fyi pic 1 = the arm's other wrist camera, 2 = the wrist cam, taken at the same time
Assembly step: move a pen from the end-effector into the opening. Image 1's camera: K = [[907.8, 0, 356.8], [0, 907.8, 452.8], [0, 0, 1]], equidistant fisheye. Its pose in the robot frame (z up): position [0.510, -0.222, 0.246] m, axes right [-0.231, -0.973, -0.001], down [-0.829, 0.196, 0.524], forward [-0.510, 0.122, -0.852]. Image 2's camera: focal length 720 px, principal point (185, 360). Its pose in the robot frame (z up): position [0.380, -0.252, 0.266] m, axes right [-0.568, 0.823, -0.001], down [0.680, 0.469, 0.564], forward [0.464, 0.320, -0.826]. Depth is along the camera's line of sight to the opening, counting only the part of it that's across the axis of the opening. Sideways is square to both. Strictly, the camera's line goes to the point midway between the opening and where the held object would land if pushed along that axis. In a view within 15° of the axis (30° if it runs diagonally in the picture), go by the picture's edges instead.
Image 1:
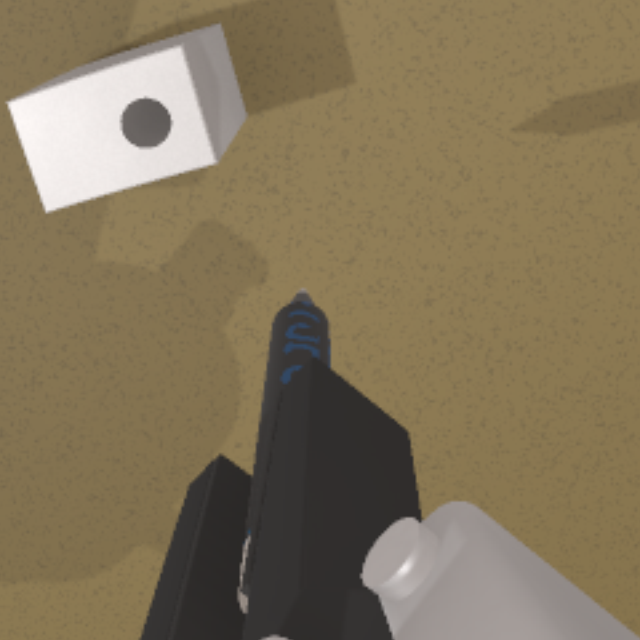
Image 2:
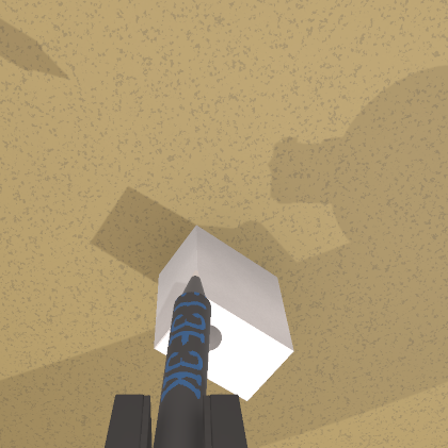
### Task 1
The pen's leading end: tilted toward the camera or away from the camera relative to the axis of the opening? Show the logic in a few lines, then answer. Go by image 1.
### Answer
Leading end at (302, 290)
30 mm back along its center line: (299, 352)
If it were straight, that would be at (292, 360)
The difference has a component of 10.3 px toward the camera
At about 5.93 px/mm, that's 10.3 / 5.93 = 1.7 mm
Its back end leans asin(1.7 / 30) = 3° that way, so its leading end points away from the camera
=> away
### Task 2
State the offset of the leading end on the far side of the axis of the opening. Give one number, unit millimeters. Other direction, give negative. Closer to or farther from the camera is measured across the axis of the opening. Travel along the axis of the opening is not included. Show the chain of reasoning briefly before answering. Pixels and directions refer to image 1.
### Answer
Image 1: leading end at (302, 290), opening at (145, 123)
Image 2: leading end at (196, 271), opening at (205, 338)
Let g be the gap along the axis, d the offset away from image 1's camera, and s the offset to the right in image 1
s ≈ 43.2 mm
In image 1 it looks -1.3 mm out along the axis: 0.29 g + 0.89 d - 0.36 s = -1.3
In image 2 it looks -18.2 mm out along the axis: 0.54 g - 0.14 d - 0.83 s = -18.2
Solving: g = 34.0 mm, d = 4.9 mm
=> 4.9
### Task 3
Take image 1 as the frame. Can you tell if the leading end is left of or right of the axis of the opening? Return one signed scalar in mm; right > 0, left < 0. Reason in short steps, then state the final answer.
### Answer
Leading end at (302, 290), opening at (145, 123)
Gap along the axis ≈ 34.1 mm
Pushed straight in, it lands at (311, 233)
Its miss has a component of 199.0 px right
Scale that way ≈ 4.61 px/mm
Offset = 199.0 / 4.61 = 43.2 mm
=> 43.2
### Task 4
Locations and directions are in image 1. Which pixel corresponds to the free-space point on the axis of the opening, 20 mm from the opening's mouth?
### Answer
(123, 143)
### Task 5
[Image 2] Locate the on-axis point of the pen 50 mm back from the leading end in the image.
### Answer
(185, 378)
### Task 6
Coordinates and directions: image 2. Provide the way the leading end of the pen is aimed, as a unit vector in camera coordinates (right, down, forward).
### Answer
[0.06, -0.56, 0.82]
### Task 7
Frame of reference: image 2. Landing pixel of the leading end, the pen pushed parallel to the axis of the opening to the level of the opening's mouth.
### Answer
(195, 221)
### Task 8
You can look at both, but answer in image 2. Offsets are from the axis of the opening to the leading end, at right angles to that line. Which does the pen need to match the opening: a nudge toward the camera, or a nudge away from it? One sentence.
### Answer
It needs a nudge away from the camera.
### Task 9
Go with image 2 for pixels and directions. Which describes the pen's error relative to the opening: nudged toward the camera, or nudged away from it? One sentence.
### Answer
It's nudged toward the camera.
